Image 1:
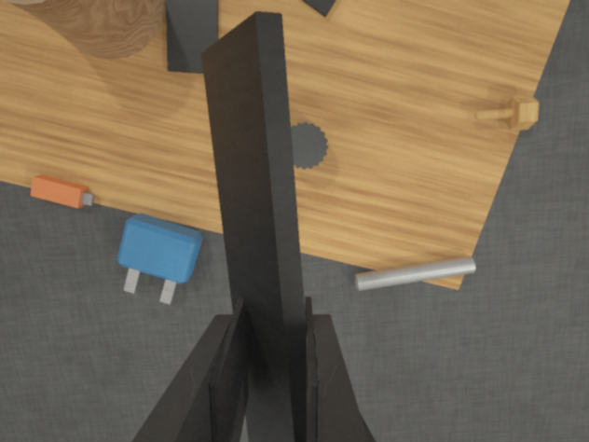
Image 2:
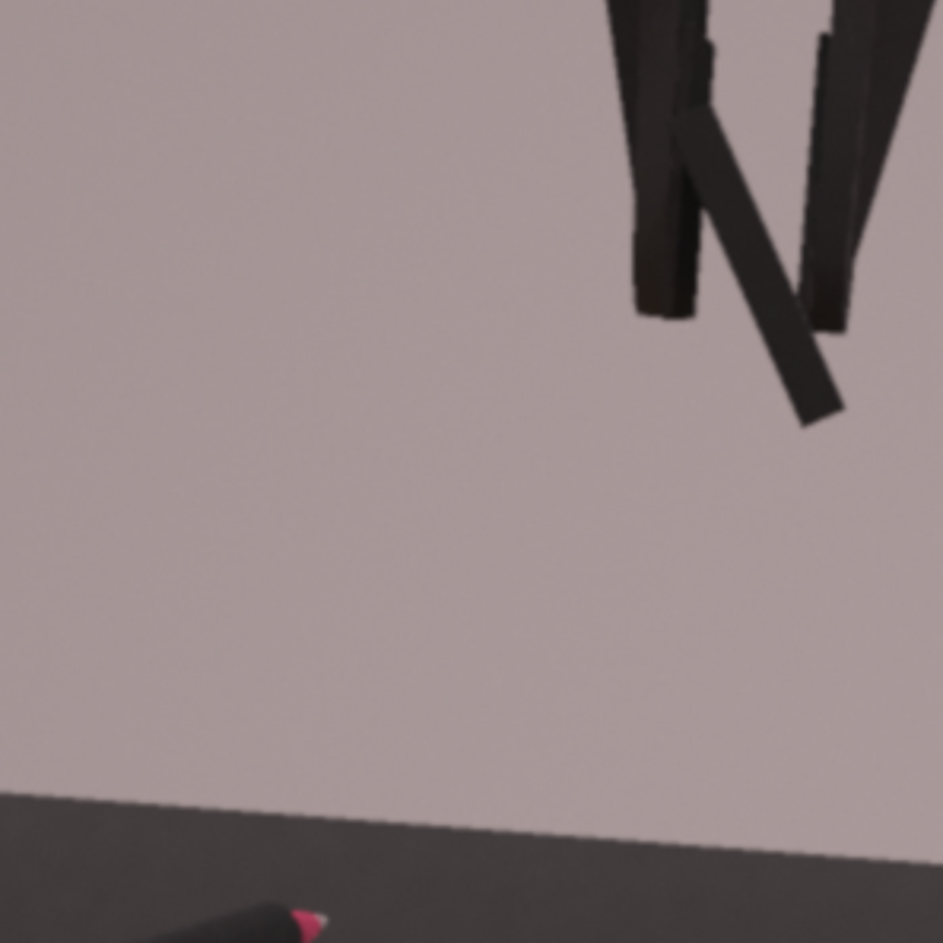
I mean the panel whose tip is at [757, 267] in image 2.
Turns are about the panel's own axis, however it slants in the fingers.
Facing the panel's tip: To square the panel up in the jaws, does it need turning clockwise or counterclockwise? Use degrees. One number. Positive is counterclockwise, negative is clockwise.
-29
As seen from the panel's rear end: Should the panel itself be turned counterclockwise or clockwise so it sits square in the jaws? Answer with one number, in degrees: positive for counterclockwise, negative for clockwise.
29
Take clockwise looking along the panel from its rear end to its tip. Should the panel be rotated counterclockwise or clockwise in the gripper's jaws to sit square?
Counterclockwise
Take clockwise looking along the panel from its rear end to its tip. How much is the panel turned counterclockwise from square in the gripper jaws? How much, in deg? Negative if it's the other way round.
-29
